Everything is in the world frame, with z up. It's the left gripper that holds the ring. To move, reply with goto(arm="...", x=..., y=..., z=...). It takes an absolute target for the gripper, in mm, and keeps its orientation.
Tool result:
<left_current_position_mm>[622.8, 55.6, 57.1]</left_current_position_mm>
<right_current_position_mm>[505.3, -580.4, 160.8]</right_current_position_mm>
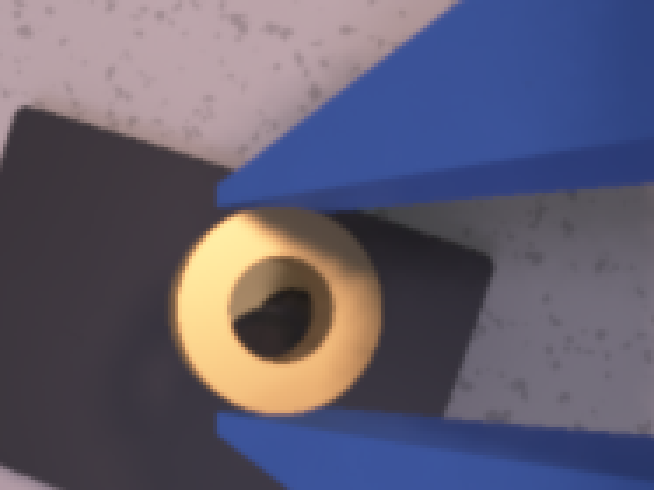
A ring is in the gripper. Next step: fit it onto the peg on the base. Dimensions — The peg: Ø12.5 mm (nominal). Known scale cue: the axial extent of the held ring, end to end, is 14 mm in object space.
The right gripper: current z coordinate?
160.8
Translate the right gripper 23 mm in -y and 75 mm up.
goto(arm="right", x=505.3, y=-603.4, z=235.8)
